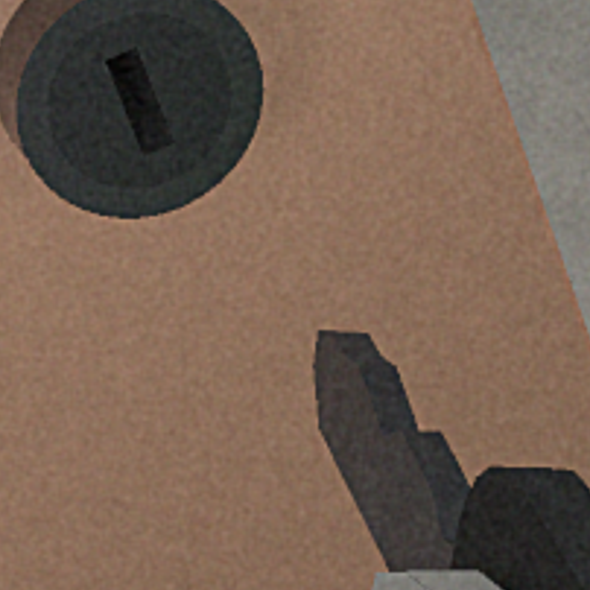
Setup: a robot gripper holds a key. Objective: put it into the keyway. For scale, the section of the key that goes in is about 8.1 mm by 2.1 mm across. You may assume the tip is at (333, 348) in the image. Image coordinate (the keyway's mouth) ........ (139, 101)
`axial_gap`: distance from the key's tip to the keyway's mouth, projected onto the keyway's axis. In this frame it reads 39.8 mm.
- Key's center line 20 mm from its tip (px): (423, 516)
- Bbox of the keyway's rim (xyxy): [104, 46, 174, 156]
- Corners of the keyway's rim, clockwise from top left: (104, 60), (136, 46), (174, 142), (143, 156)
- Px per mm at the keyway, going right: 13.0
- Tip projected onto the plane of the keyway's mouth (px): (152, 143)

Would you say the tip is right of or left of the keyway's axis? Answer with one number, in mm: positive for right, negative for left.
1.2

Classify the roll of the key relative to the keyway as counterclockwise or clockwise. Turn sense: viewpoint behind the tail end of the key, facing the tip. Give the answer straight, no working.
Clockwise

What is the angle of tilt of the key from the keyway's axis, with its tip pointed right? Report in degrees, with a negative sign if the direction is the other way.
5

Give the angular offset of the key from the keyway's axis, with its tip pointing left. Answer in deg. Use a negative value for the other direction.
-5

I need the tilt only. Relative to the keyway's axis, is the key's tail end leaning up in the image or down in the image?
Down

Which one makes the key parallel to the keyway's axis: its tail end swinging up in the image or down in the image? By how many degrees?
Up, 4°

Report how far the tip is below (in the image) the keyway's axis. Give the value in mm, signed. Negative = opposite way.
3.3

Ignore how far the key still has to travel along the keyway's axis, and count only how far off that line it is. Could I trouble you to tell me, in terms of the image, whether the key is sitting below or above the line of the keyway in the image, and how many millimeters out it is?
Below, 3.3 mm
